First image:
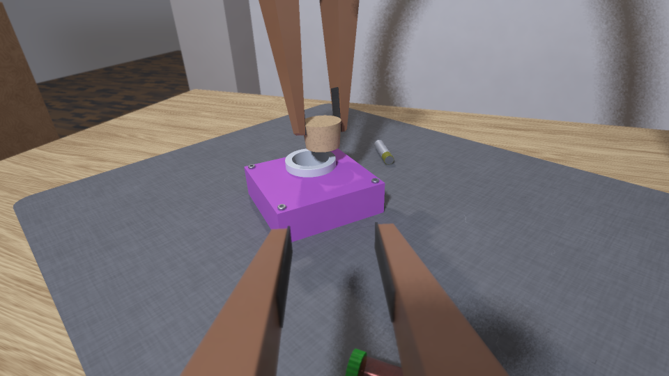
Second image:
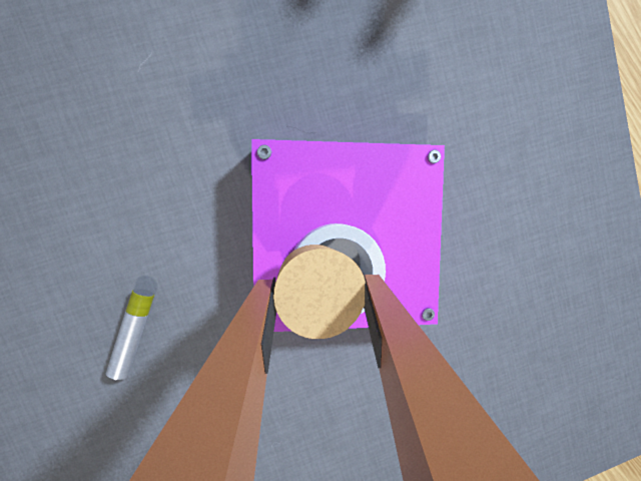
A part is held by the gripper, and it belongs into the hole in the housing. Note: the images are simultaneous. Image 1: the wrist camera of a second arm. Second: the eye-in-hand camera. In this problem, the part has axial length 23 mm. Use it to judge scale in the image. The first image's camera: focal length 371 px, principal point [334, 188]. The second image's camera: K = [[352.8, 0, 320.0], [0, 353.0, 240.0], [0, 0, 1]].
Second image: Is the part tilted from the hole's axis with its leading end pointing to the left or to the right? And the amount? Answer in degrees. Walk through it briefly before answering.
Leading end at [313, 278]
20 mm back along its center line: [320, 292]
If it were straight, that would be at [320, 290]
The difference has a component of 0.2 px to the left
At about 2.71 px/mm, that's 0.2 / 2.71 = 0.1 mm
Its back end leans asin(0.1 / 20) = 0° that way
So: 0 degrees
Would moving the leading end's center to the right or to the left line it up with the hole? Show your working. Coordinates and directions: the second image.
Leading end at [313, 278], hole at [338, 273]
Gap along the axis ≈ 8.3 mm
Pushed straight in, it lands at [310, 274]
Its miss has a component of 27.9 px to the left
Scale that way ≈ 2.21 px/mm
Offset = 27.9 / 2.21 = 12.6 mm
So: Right
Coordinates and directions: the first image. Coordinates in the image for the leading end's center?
[322, 146]
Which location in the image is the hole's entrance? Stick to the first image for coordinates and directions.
[310, 158]
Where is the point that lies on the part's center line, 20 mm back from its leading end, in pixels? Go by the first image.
[321, 123]
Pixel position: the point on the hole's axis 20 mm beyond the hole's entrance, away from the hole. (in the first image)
[308, 136]
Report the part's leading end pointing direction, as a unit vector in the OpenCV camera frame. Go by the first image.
[0.05, 0.89, 0.45]
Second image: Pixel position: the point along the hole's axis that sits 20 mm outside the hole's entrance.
[348, 283]
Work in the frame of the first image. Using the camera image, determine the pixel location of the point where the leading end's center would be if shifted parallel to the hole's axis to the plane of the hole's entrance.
[323, 154]
